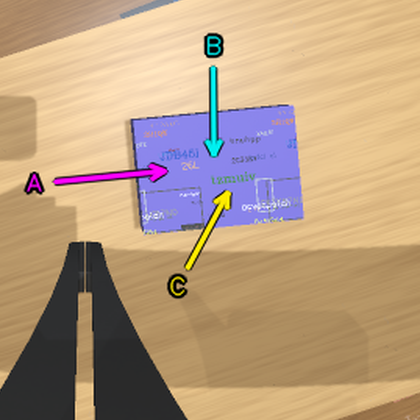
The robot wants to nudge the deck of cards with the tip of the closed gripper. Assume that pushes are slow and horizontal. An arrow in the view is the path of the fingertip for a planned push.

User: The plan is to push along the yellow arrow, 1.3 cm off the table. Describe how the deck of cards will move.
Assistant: It slides, and turns counterclockwise by about 10° (seen from above).
